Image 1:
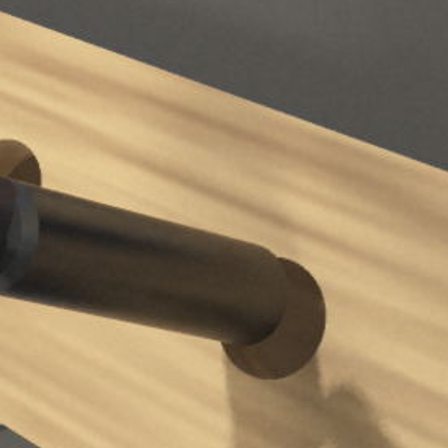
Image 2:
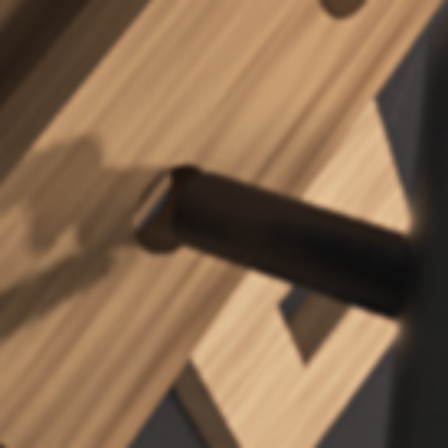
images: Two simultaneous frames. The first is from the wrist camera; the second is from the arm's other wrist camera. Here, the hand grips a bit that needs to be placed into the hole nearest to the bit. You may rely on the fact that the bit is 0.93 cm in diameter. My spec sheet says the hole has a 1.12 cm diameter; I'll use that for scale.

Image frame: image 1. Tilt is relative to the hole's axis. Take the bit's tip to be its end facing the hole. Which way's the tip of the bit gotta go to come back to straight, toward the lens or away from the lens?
Away
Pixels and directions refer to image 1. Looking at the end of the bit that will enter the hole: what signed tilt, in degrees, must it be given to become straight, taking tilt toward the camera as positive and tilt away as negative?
-5°
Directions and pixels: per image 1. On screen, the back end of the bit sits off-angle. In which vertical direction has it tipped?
Down
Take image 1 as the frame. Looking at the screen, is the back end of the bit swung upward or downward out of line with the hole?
downward
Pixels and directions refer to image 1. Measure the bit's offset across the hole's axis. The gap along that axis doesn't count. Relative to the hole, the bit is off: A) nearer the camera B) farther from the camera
B
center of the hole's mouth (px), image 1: (270, 317)
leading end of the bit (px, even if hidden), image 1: (251, 295)
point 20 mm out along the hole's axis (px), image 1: (145, 276)
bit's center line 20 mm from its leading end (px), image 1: (106, 261)
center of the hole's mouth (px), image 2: (173, 209)
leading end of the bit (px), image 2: (198, 208)
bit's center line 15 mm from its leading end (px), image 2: (298, 242)
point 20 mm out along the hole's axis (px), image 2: (307, 274)
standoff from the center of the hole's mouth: 1.7 mm
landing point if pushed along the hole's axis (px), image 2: (187, 203)
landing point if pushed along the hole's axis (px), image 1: (261, 298)
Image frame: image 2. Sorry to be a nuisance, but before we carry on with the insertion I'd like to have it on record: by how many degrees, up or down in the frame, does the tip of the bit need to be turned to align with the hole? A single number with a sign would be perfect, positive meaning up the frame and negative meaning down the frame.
+5°
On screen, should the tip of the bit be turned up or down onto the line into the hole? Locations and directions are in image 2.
up
